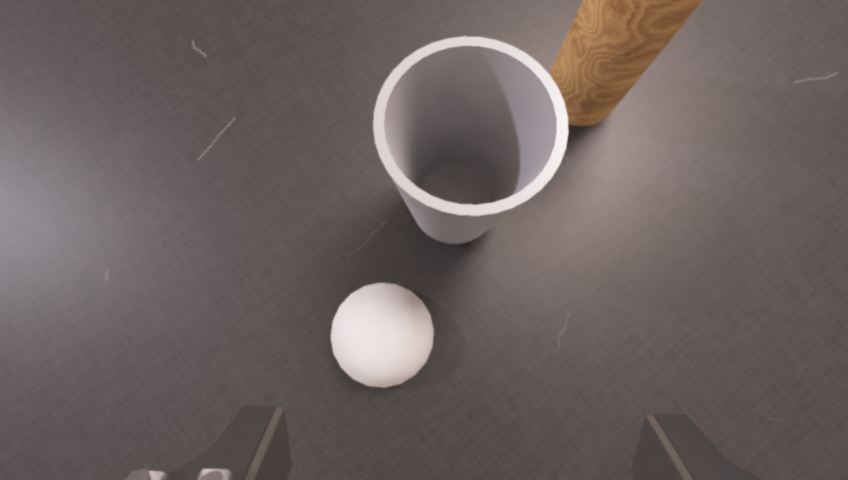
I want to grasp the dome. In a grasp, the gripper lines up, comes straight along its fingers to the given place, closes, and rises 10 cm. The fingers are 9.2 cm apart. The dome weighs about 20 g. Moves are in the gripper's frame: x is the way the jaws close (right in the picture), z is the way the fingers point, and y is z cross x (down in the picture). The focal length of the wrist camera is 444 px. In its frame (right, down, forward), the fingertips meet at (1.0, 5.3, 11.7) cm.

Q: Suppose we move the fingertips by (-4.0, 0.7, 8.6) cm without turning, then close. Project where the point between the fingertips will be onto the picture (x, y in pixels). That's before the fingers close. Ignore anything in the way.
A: (361, 295)

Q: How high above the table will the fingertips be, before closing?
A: 2.4 cm

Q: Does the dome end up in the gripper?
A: No
